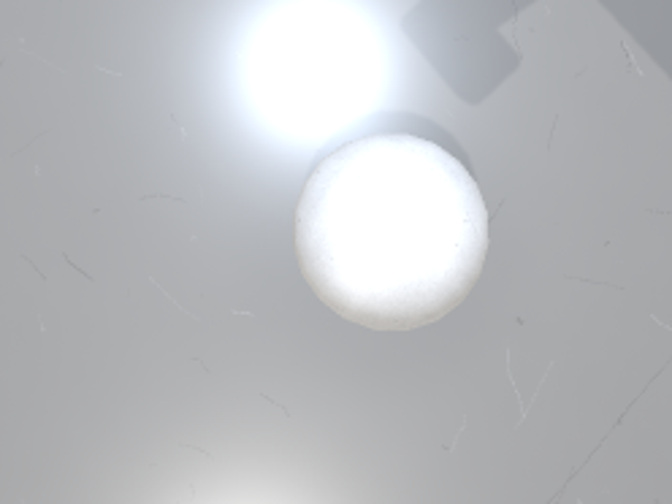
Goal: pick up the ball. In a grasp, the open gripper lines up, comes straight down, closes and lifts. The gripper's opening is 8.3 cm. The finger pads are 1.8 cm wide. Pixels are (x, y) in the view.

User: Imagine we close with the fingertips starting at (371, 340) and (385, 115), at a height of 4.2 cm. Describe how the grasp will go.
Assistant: It's held firmly, and lifts cleanly.
